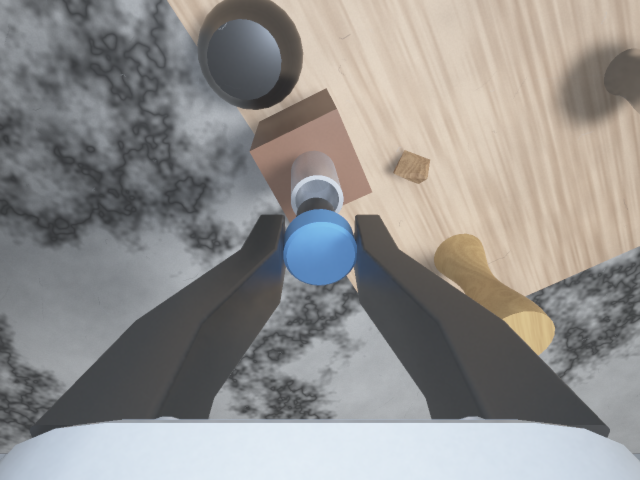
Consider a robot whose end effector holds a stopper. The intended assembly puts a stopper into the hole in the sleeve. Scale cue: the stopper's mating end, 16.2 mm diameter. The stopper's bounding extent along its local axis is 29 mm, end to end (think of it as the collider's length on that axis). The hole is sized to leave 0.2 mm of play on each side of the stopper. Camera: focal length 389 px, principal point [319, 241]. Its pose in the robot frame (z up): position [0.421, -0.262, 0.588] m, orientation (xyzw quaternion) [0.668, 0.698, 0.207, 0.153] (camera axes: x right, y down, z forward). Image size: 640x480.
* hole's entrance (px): [317, 200]
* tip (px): [315, 215]
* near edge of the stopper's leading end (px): [313, 197]
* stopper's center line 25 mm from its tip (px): [320, 250]
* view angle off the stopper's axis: 26 deg
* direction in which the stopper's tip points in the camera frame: [-0.06, -0.49, 0.87]
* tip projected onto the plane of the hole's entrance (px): [314, 207]
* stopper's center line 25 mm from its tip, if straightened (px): [320, 250]
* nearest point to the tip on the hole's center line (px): [318, 208]
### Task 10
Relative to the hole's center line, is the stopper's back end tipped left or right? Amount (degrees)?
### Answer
0 deg
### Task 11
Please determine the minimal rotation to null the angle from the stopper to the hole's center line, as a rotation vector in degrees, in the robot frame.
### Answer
[0, 0, 0]
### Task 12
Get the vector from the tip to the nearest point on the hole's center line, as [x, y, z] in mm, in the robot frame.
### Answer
[-3.0, 0.7, 0.0]
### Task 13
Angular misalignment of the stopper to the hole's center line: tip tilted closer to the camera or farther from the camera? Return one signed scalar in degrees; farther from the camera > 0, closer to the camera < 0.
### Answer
0
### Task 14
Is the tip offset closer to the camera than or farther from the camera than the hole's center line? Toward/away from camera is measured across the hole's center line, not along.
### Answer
farther
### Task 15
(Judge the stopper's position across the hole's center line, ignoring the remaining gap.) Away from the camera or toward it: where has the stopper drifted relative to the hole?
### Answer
Away from it
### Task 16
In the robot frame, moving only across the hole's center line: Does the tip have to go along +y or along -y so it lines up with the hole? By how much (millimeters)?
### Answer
+y, 1 mm
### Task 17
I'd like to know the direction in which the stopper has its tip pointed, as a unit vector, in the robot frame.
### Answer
[0.00, 0.00, -1.00]
